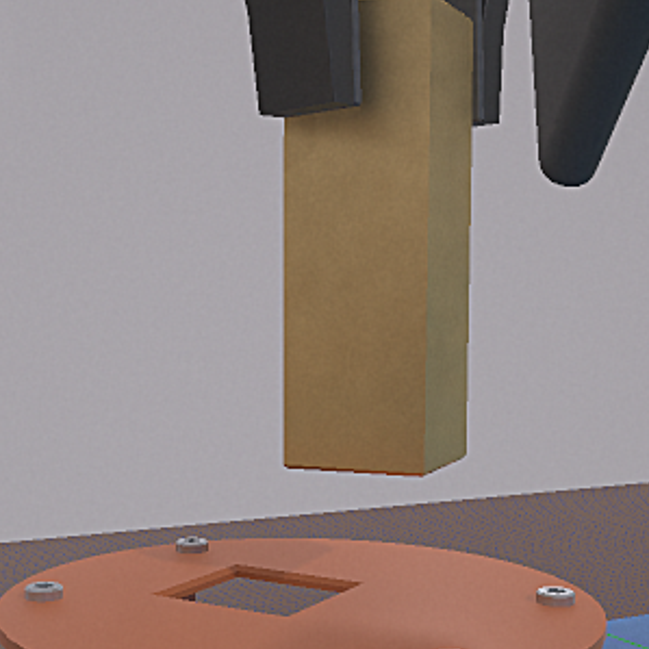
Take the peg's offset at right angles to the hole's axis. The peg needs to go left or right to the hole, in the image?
Left
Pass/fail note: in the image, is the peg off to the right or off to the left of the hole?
Off to the right
